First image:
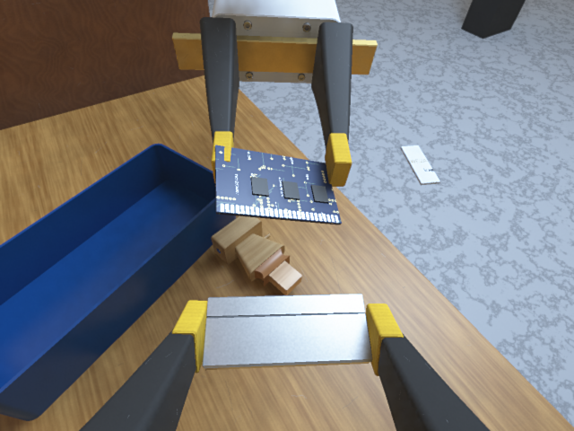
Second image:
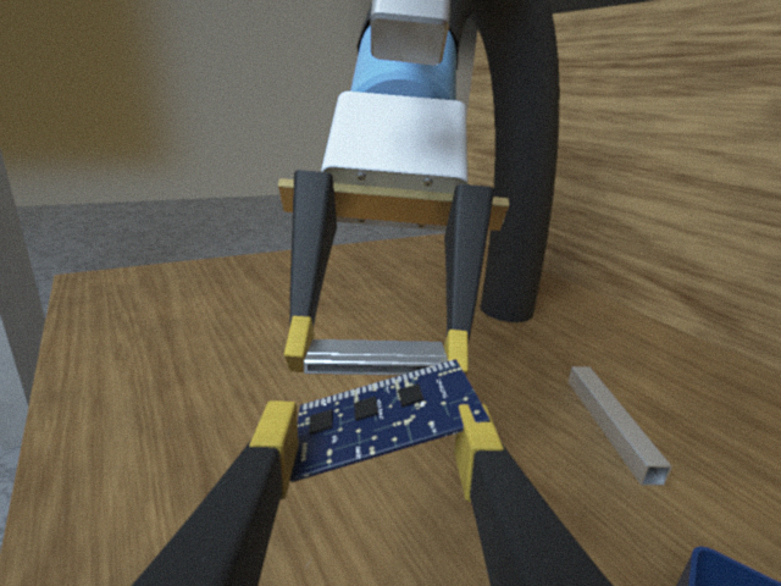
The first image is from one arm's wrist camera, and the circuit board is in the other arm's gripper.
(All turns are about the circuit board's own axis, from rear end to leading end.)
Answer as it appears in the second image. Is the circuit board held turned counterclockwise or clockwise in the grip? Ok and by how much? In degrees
counterclockwise, 17.0°
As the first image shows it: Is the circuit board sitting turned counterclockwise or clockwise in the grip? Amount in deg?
clockwise, 17.0°
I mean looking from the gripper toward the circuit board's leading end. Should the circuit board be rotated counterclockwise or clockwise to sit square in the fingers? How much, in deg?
clockwise, 17.0°
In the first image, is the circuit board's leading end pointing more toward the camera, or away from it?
toward
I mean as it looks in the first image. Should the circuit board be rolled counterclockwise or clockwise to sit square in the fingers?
counterclockwise
